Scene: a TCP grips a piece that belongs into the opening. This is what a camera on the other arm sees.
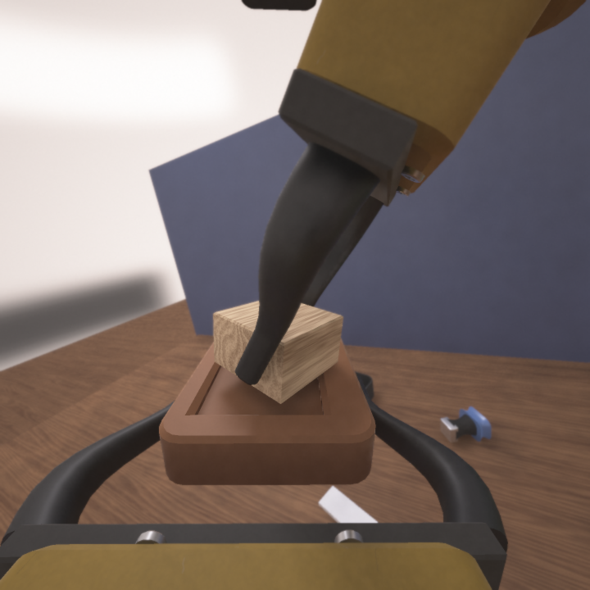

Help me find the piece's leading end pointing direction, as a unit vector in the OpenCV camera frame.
[-0.07, 0.96, 0.28]
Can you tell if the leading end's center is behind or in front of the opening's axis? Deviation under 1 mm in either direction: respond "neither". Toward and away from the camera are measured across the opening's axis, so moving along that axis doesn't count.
Behind
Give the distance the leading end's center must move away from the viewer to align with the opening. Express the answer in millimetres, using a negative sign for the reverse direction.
-2.8
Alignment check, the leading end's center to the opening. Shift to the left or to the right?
Left
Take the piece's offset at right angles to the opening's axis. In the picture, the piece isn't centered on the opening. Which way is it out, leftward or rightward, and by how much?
Rightward, 4.6 mm
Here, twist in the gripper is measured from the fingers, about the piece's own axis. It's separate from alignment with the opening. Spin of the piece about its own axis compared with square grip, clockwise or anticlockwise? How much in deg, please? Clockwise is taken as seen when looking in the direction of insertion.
Clockwise, 20°
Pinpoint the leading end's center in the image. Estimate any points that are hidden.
(277, 363)
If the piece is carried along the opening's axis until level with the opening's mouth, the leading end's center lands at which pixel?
(277, 368)
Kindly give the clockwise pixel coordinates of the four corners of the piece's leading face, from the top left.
(216, 362), (275, 337), (335, 363), (280, 403)
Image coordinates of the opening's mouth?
(265, 373)
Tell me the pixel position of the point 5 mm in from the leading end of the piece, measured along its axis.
(278, 351)
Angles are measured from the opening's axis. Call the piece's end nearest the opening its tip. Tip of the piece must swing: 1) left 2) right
2
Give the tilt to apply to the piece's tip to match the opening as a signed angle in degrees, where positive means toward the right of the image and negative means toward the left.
+4°
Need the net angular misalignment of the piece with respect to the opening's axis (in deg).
4°
